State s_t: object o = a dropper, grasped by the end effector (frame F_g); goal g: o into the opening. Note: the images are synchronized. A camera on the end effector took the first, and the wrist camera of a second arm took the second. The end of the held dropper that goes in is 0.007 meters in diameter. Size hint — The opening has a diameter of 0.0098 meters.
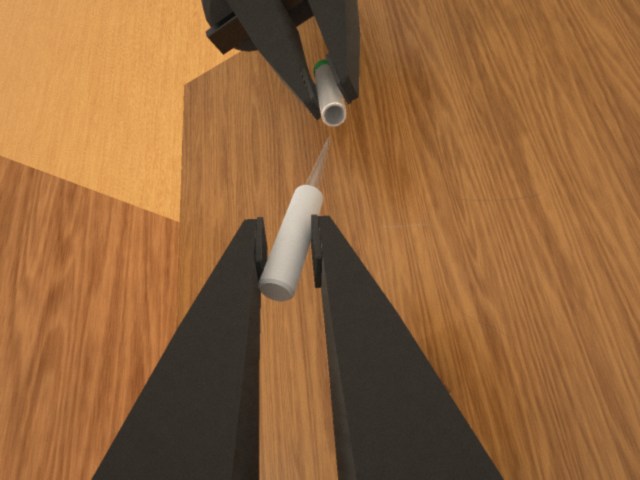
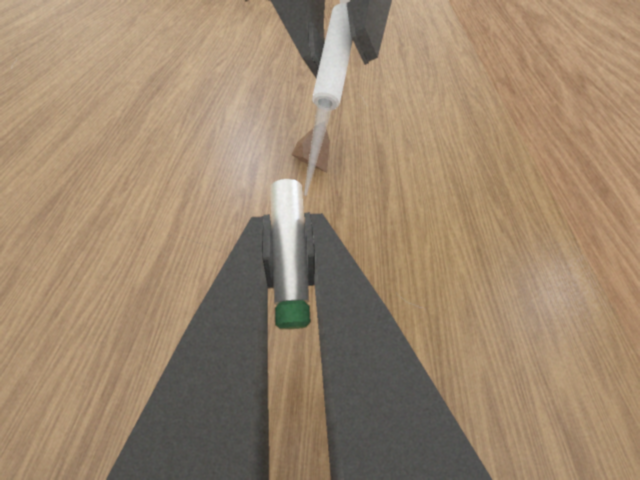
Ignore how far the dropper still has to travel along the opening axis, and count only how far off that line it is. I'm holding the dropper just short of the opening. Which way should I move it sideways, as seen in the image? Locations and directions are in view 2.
Left.
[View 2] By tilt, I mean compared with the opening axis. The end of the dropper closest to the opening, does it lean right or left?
It leans left.
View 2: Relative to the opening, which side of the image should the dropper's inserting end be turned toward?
Right
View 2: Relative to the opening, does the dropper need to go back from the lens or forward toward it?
Forward toward the lens, 9.6 mm.
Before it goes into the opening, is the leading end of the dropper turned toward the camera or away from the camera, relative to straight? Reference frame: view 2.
away
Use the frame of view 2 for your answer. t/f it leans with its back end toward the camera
true
